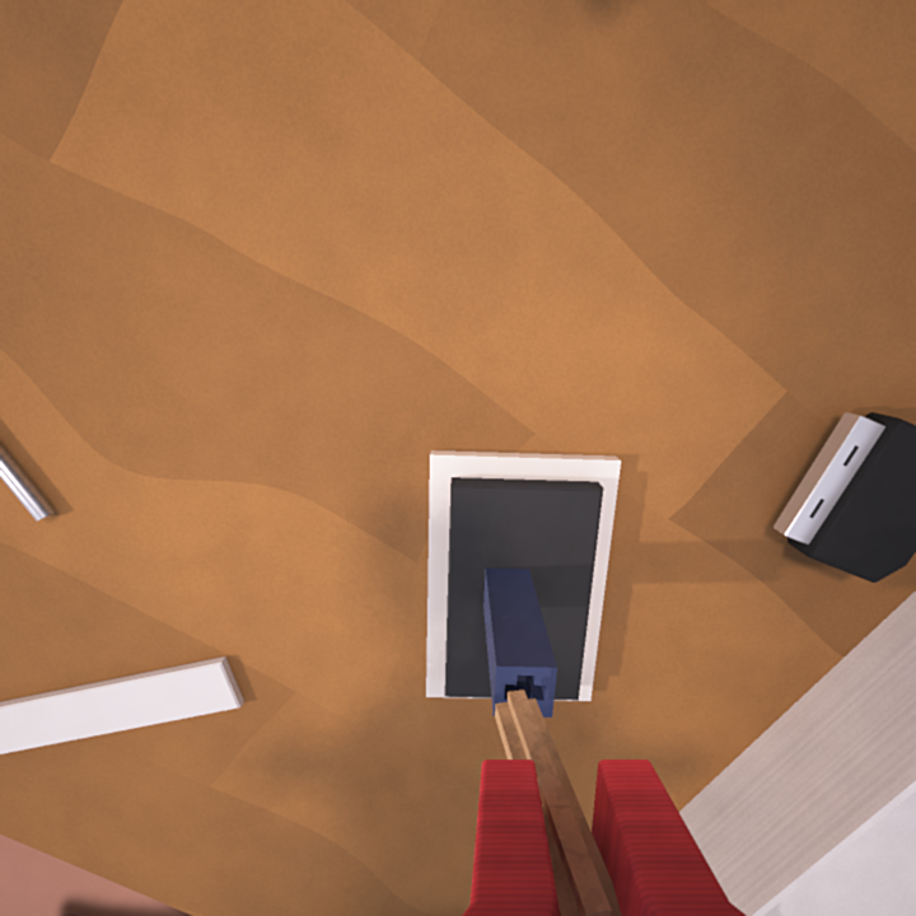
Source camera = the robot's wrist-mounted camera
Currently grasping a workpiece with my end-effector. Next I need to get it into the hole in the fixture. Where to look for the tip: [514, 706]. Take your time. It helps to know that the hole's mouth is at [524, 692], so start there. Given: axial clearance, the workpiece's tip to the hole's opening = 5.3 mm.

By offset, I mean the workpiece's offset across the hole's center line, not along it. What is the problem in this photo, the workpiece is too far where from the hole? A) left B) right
A
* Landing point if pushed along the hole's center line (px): [511, 684]

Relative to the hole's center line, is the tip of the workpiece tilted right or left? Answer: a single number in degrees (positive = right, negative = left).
-9

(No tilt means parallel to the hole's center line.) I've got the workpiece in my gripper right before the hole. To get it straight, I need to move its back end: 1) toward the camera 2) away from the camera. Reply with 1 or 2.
1

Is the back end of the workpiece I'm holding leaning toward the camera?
No.
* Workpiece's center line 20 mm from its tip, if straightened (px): [530, 814]
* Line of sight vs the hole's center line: 42°

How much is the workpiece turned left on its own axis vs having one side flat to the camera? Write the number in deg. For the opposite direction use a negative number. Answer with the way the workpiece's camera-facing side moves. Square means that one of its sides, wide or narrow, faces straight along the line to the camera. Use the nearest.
-18
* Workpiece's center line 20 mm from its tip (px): [553, 814]
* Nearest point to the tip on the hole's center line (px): [528, 714]

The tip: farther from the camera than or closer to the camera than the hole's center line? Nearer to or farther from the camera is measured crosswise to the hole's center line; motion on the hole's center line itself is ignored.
Closer

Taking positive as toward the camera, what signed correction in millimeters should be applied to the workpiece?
-2 mm
